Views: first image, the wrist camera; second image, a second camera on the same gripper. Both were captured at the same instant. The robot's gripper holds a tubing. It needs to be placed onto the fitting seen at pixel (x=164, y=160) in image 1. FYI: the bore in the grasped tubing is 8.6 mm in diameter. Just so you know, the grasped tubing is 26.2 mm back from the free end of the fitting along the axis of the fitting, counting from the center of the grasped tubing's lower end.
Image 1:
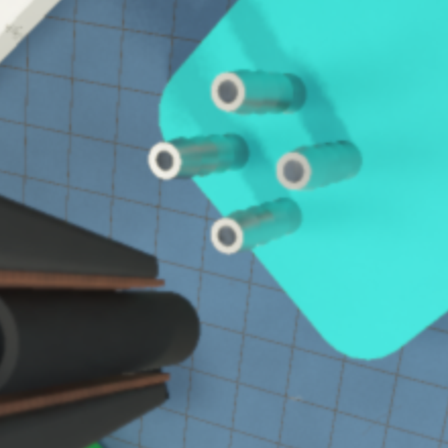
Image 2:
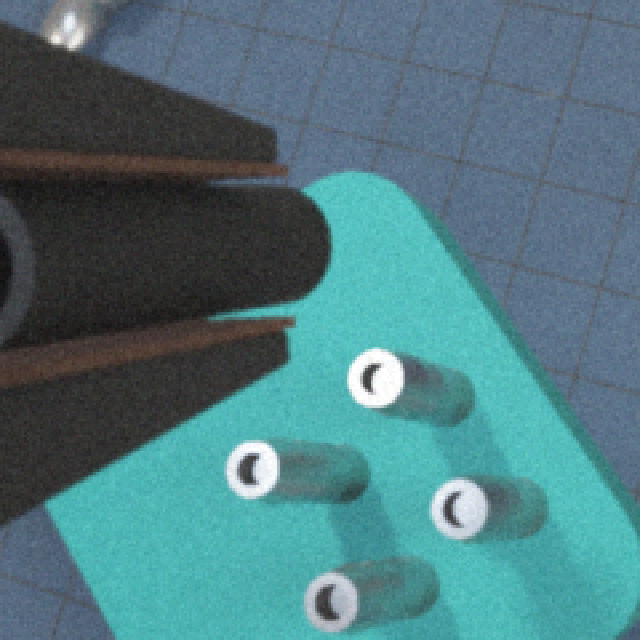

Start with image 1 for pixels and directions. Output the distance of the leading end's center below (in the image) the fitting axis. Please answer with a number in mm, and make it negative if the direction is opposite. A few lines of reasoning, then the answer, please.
Leading end at (167, 328), fitting at (164, 160)
Gap along the axis ≈ 26.2 mm
Pushed straight on, it lands at (239, 292)
Its miss has a component of 147.3 px toward the bottom of the picture
Scale that way ≈ 5.44 px/mm
Offset = 147.3 / 5.44 = 27.1 mm
Final answer: 27.1

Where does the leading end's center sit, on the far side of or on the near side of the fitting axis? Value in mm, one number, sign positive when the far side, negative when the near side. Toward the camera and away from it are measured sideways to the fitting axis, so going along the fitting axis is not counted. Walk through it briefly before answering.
Image 1: leading end at (167, 328), fitting at (164, 160)
Image 2: leading end at (279, 245), fitting at (459, 509)
Let g be the gap along the axis, d the offset away from image 1's camera, and s the offset downward in image 1
s ≈ 27.1 mm
In image 1 it looks 4.0 mm out along the axis: 0.52 g + 0.84 d - 0.15 s = 4.0
In image 2 it looks 17.4 mm out along the axis: 0.28 g - 0.95 d + 0.14 s = 17.4
Solving: g = 26.2 mm, d = -6.6 mm
Final answer: -6.6

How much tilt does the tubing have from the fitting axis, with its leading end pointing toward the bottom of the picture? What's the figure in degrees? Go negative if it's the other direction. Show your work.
Leading end at (167, 328)
30 mm back along its center line: (48, 337)
If it were straight, that would be at (40, 392)
The difference has a component of 51.1 px toward the top of the picture
At about 8.2 px/mm, that's 51.1 / 8.2 = 6.2 mm
Its tail end leans asin(6.2 / 30) = 12° that way, so its leading end points toward the bottom of the picture
Final answer: 12

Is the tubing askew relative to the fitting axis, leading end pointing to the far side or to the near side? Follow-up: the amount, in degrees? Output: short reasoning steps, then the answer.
Leading end at (167, 328)
30 mm back along its center line: (48, 337)
If it were straight, that would be at (40, 392)
The difference has a component of 21.7 px to the near side
At about 6.46 px/mm, that's 21.7 / 6.46 = 3.4 mm
Its tail end leans asin(3.4 / 30) = 7° that way, so its leading end points to the far side
Final answer: Far side, 7 degrees
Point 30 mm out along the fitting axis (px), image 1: (61, 173)
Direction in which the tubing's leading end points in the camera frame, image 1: [0.27, -0.03, 0.96]
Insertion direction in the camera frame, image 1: [0.32, -0.26, 0.91]
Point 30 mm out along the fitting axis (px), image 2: (365, 511)
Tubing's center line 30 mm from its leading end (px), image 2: (85, 258)
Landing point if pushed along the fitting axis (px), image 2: (372, 288)
